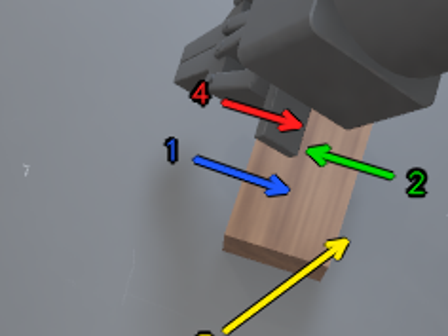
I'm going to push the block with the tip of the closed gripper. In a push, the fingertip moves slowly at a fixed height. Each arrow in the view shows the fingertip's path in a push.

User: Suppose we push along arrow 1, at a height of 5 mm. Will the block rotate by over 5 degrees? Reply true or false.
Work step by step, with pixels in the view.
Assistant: The push goes from (196, 159) to (285, 190).
In the view, it goes mostly right.
The center of mass is at (296, 186). Projected to the push's height, it's at (295, 192).
The push's line passes through the center of mass.
Pushing right, through the center of mass, slides it with almost no turn.
Answer: false
